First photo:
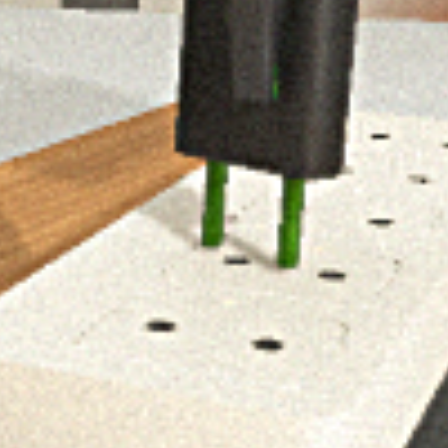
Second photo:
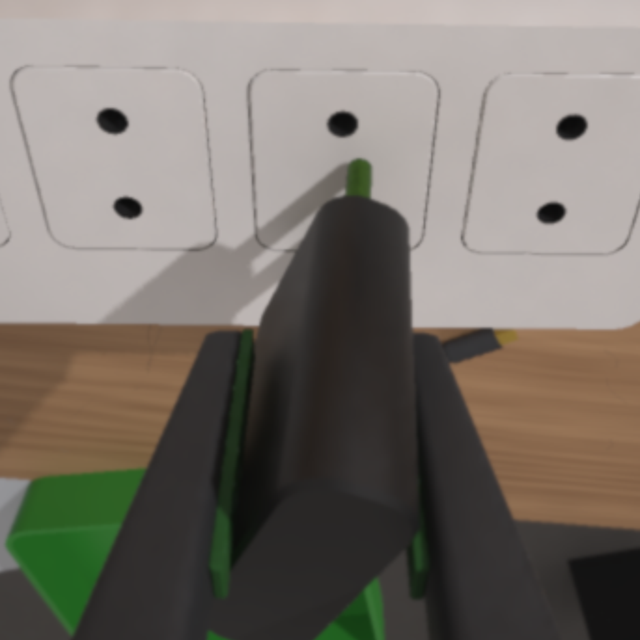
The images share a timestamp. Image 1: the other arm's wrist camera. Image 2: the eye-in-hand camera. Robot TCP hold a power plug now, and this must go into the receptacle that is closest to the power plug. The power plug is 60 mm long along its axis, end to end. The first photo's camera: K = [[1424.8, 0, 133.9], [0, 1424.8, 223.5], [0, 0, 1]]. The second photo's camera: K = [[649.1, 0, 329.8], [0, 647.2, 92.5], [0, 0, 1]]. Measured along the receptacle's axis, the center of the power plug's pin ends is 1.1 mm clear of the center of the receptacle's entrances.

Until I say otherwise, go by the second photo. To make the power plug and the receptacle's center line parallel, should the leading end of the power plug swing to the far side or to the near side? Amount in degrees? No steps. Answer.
0°
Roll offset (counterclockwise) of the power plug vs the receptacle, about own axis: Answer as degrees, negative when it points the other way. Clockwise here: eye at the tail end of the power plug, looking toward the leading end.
-22
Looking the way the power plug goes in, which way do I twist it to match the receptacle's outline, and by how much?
Counterclockwise, 22°
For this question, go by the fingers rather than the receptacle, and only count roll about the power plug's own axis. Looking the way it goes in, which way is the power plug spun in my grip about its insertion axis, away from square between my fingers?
Clockwise
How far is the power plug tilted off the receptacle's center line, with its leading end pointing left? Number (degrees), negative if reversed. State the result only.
-5
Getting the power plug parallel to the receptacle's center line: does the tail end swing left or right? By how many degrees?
Right, 5°
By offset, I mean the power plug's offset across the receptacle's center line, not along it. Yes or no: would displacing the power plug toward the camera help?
Yes
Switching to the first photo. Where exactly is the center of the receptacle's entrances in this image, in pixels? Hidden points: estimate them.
(283, 268)
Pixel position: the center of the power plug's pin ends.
(248, 256)
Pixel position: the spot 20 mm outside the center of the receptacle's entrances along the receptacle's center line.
(289, 166)
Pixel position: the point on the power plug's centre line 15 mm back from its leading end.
(254, 180)
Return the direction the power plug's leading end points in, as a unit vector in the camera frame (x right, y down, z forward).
[-0.06, 0.97, 0.22]
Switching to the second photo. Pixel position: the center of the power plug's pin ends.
(338, 204)
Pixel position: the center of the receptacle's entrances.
(341, 169)
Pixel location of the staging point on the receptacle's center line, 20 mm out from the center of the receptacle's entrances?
(343, 248)
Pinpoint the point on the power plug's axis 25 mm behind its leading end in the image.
(326, 312)
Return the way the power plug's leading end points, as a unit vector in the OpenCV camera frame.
[0.08, -0.49, 0.87]
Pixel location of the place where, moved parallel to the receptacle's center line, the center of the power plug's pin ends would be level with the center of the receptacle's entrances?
(338, 201)
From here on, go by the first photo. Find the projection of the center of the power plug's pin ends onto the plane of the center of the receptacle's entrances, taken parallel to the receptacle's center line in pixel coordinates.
(248, 262)
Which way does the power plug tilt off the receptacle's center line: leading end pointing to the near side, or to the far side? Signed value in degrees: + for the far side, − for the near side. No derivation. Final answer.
-5
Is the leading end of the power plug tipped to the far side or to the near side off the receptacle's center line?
Near side
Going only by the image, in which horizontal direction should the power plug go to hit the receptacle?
Rightward
